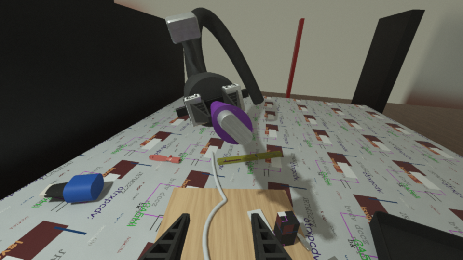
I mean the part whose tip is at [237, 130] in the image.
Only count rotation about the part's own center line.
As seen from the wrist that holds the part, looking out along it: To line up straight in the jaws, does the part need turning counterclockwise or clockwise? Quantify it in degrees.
30° counterclockwise

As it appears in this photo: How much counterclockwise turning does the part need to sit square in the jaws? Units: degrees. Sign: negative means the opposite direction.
-30
